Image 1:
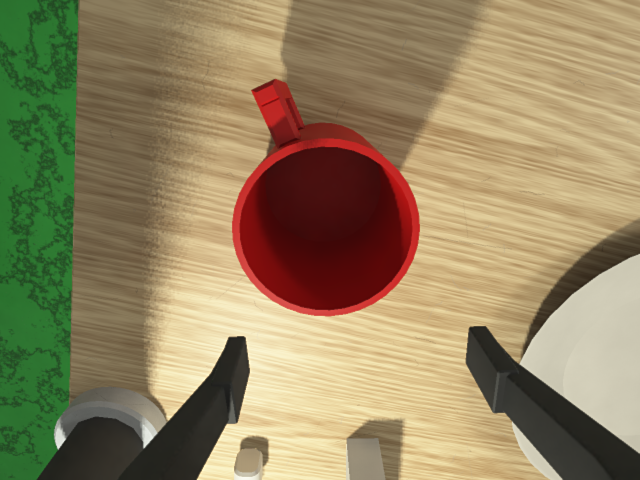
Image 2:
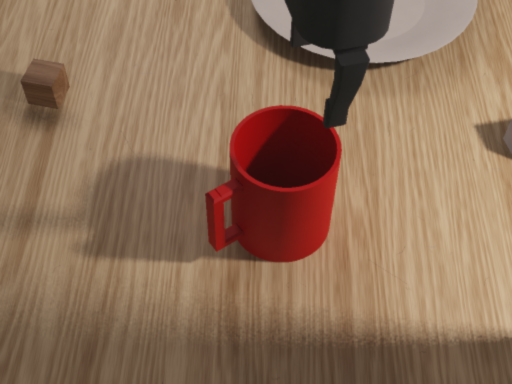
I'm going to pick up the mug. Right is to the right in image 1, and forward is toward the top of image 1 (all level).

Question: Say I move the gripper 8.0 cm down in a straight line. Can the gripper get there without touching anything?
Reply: No.
